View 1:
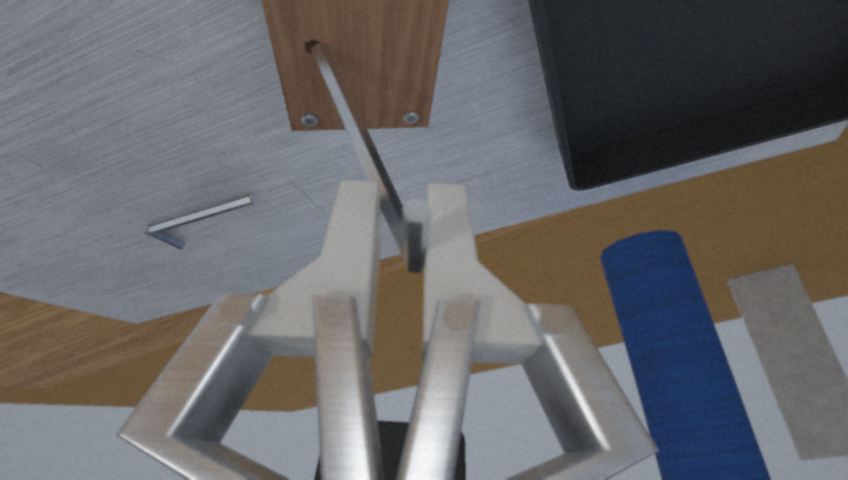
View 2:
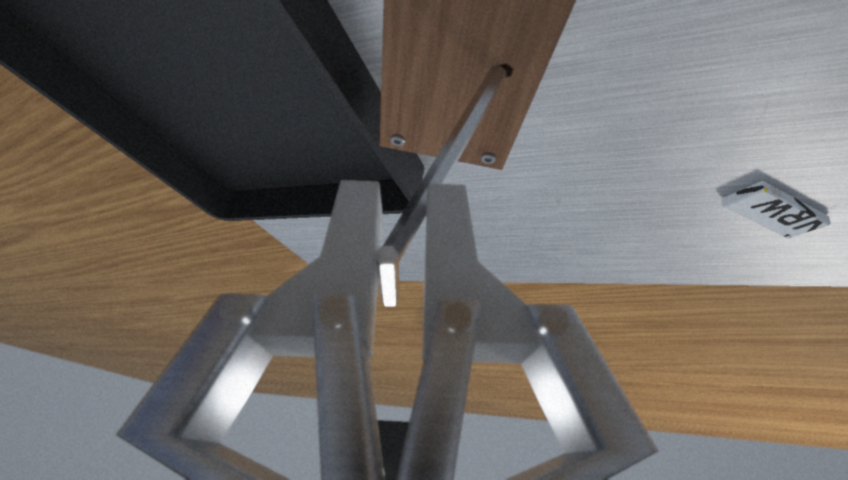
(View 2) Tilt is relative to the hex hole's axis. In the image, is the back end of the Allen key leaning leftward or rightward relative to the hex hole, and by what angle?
Leftward, 17°

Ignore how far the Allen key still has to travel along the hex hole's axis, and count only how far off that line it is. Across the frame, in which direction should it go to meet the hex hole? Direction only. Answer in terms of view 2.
right

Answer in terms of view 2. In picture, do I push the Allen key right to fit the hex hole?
Yes

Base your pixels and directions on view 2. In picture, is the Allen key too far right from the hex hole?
No

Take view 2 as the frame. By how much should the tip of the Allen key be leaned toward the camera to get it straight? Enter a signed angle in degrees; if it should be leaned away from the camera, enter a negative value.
2°

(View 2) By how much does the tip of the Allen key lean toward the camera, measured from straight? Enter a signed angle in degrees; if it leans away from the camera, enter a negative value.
-2°

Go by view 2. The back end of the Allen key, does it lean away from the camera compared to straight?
No
